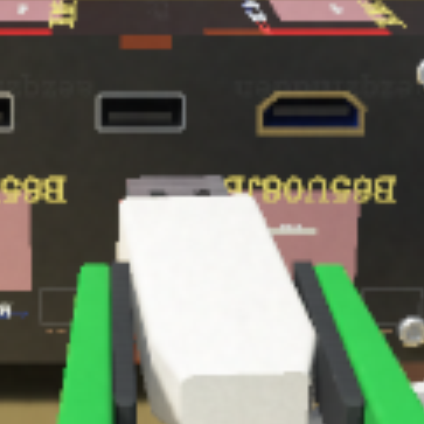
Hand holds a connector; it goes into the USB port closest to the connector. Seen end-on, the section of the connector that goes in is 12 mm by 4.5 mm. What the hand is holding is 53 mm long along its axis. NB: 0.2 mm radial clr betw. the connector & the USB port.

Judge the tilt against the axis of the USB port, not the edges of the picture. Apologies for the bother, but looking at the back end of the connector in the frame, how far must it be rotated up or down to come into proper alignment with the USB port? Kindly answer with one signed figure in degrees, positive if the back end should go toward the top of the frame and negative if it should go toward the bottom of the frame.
+6°
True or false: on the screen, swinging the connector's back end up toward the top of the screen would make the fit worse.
False
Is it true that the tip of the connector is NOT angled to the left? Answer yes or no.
no
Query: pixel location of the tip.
(173, 193)
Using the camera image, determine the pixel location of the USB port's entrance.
(140, 112)
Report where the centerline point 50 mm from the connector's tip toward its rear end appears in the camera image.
(239, 391)
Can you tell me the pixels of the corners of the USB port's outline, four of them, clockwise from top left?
(99, 96), (182, 96), (181, 128), (99, 128)
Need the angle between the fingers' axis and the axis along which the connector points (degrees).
7°
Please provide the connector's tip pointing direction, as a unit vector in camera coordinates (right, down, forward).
[-0.08, -0.44, 0.89]
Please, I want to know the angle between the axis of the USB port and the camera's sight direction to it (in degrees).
14°
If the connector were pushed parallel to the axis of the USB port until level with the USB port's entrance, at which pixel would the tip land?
(160, 110)
